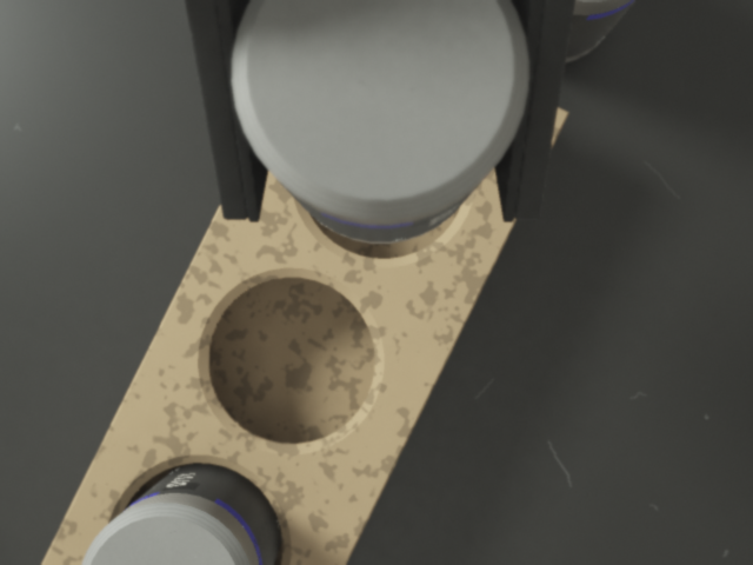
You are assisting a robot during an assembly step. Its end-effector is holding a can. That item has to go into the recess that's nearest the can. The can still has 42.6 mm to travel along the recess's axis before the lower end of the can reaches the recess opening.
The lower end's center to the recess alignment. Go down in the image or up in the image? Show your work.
Lower end at (381, 145), recess at (383, 174)
Gap along the axis ≈ 42.6 mm
Pushed straight in, it lands at (383, 180)
Its miss has a component of 6.2 px down in the image
Scale that way ≈ 4.56 px/mm
Offset = 6.2 / 4.56 = 1.4 mm
So: up

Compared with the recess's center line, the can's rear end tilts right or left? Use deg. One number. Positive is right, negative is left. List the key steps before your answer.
Lower end at (381, 145)
30 mm back along its center line: (380, 102)
If it were straight, that would be at (380, 102)
The difference has a component of 0.8 px right
At about 7.74 px/mm, that's 0.8 / 7.74 = 0.1 mm
Its rear end leans asin(0.1 / 30) = 0° that way
So: 0
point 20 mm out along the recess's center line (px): (382, 159)
